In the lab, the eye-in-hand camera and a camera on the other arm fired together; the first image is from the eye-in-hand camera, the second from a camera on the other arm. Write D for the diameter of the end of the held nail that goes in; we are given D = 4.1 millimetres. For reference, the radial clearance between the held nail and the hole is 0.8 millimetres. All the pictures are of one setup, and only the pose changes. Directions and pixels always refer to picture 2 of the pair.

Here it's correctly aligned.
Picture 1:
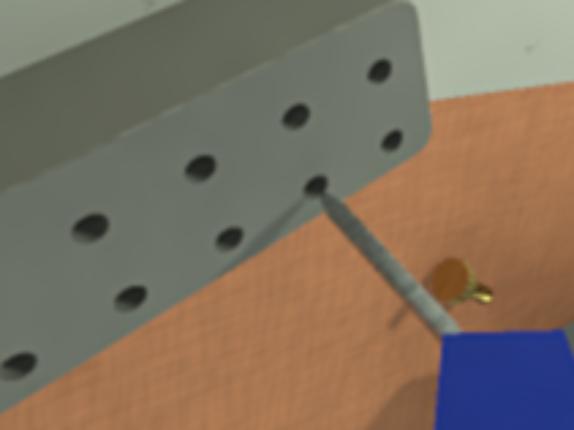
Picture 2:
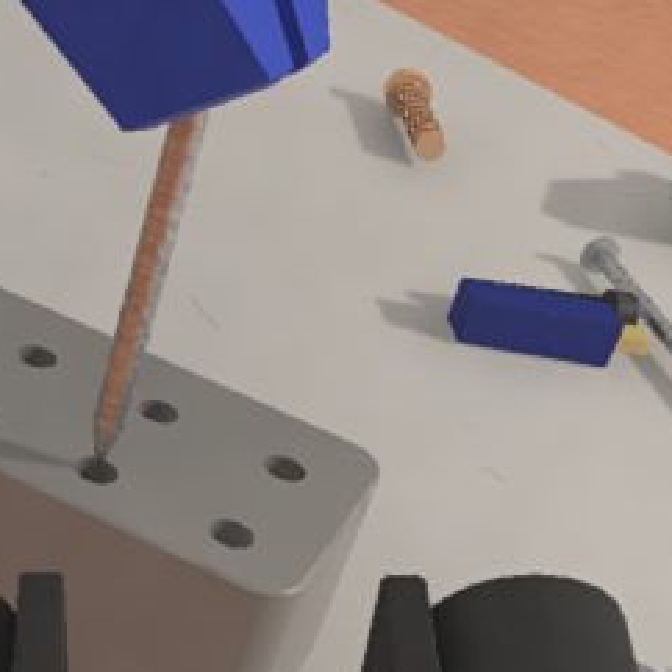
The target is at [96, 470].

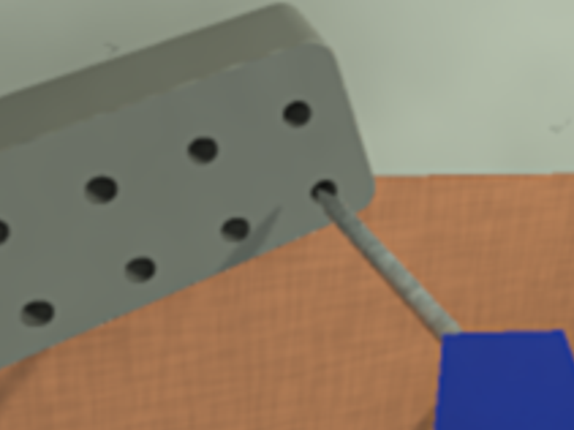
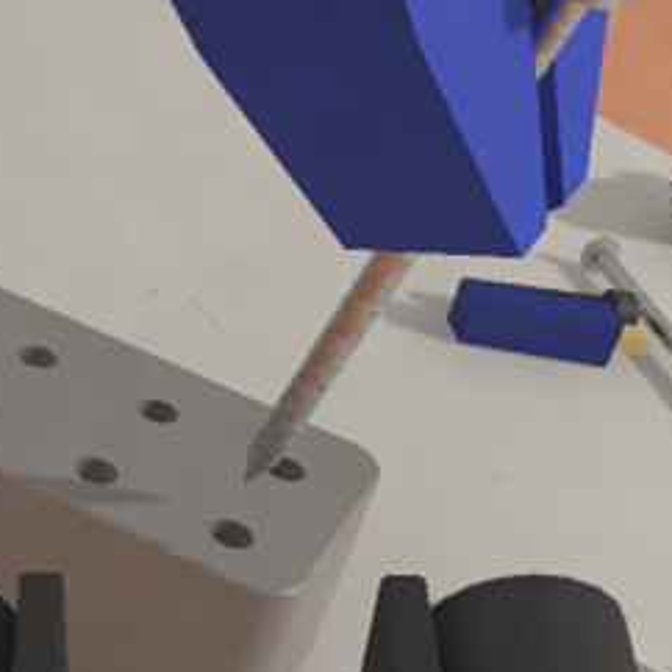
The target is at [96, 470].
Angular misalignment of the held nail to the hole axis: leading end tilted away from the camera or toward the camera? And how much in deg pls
Away, 18°
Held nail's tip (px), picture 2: [245, 481]

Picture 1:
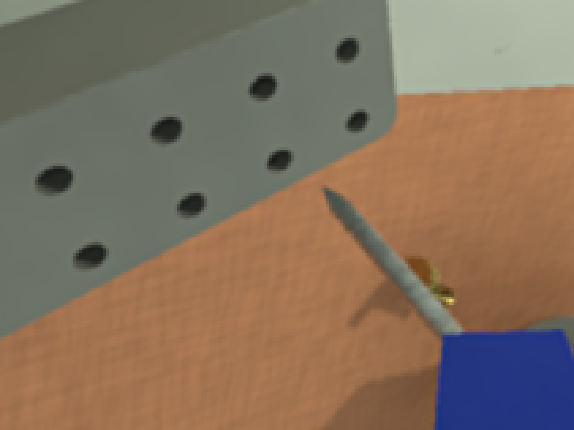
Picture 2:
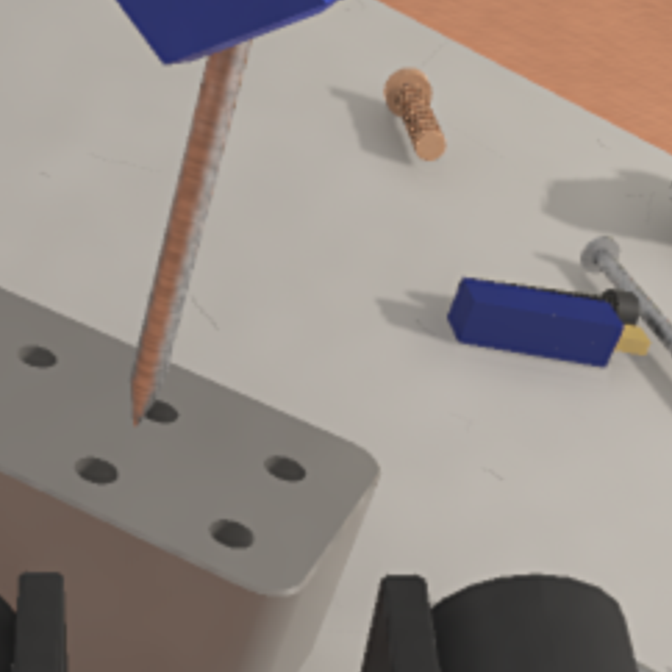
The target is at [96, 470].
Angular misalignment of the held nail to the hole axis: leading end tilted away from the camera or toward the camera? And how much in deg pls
Toward, 1°
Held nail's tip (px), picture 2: [135, 425]

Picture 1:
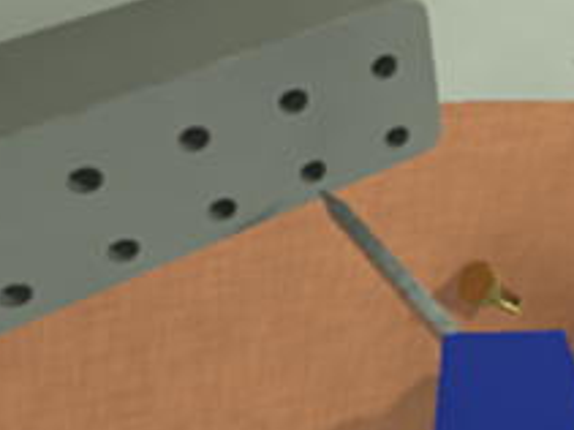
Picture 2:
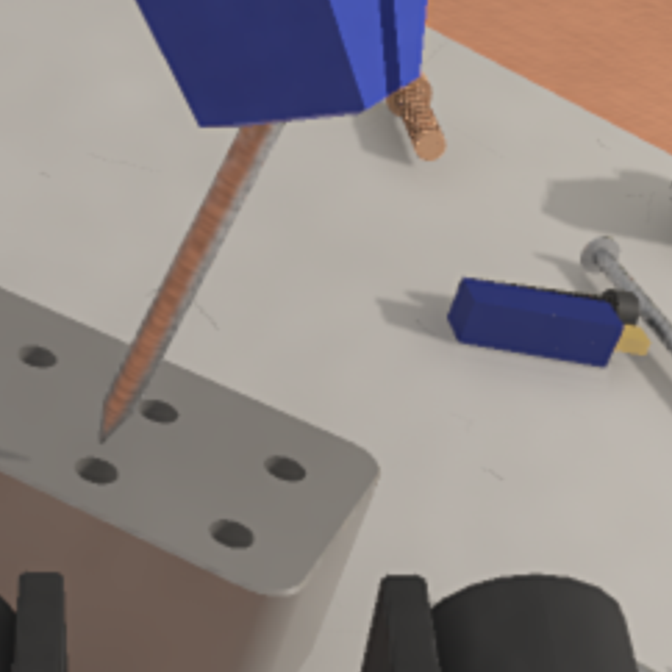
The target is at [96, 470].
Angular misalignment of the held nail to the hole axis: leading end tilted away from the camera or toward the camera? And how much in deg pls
Away, 3°
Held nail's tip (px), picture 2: [100, 442]

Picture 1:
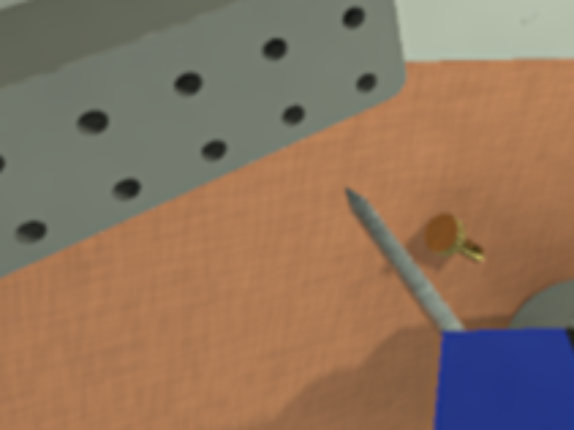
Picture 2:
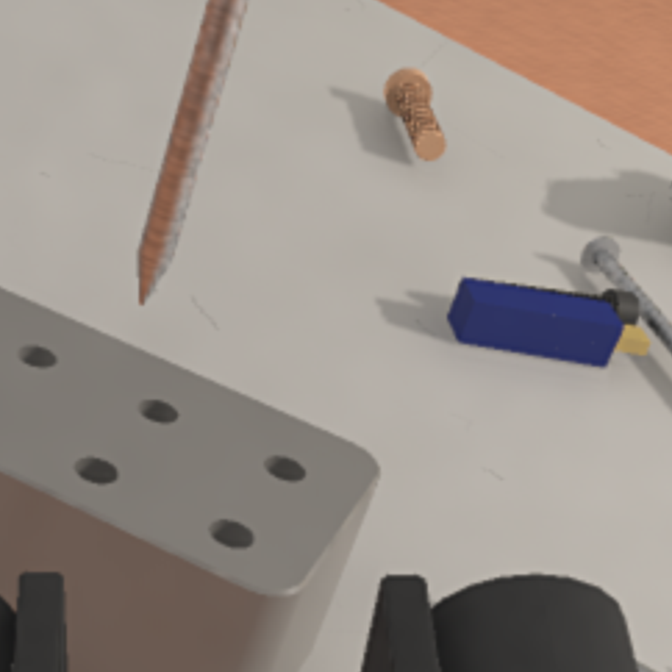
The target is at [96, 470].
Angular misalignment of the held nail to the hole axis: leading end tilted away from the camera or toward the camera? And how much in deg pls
Toward, 3°
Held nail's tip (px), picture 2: [141, 303]
